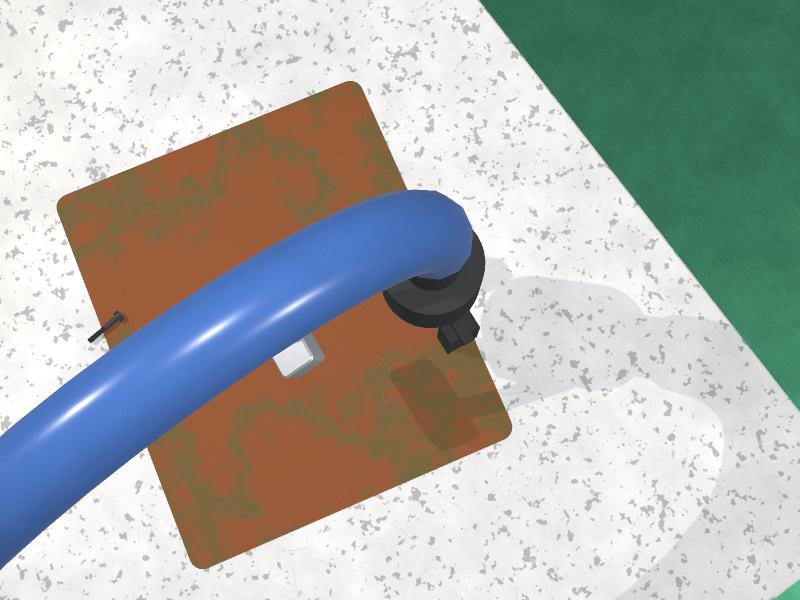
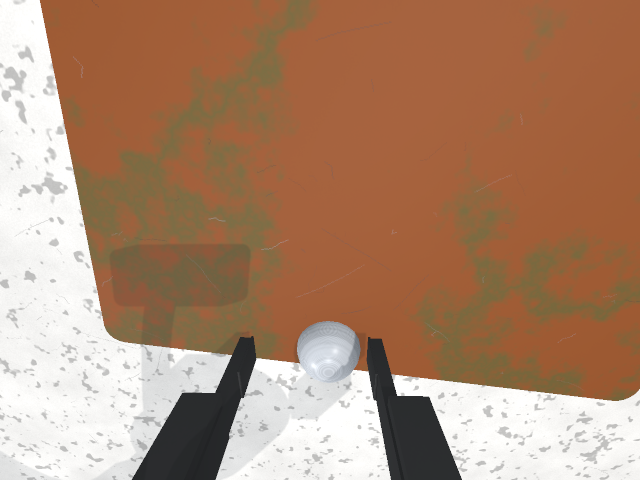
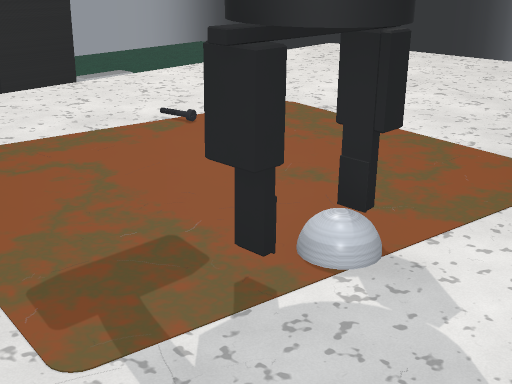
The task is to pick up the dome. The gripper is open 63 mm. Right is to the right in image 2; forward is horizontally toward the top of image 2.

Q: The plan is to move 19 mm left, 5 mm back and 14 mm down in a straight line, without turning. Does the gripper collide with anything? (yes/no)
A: yes
